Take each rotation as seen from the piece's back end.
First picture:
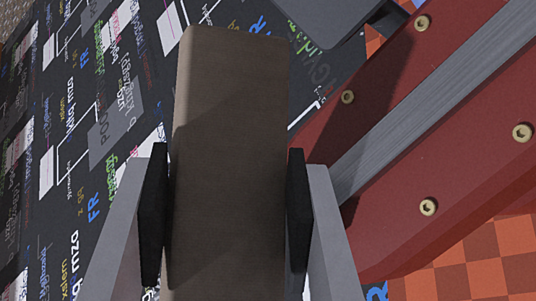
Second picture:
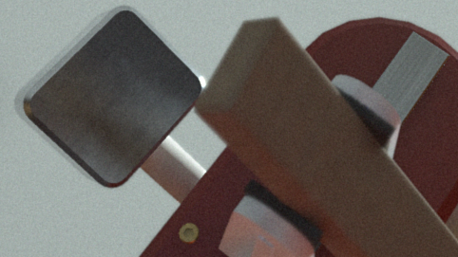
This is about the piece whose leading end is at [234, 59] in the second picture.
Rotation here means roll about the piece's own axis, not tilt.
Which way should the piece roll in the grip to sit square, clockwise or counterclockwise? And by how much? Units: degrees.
16.4° counterclockwise
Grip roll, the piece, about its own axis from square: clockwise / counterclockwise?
Clockwise
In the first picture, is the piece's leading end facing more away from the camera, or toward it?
Away
